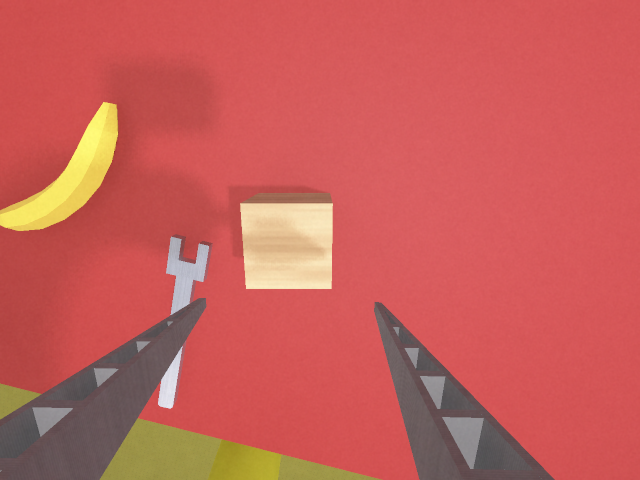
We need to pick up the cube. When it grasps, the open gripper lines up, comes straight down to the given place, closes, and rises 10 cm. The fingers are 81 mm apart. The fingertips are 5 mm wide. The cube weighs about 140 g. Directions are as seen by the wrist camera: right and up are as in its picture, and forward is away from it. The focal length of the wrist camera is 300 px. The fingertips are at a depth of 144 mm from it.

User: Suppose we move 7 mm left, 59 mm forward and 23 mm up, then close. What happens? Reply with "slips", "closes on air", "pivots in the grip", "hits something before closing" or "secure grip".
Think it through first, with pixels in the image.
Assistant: Open fingertips: [229, 249] and [348, 252]
Their height above the table: 64 mm
Way in: clear.
Between the pads: nothing. They close 3 mm short of it.
Answer: closes on air
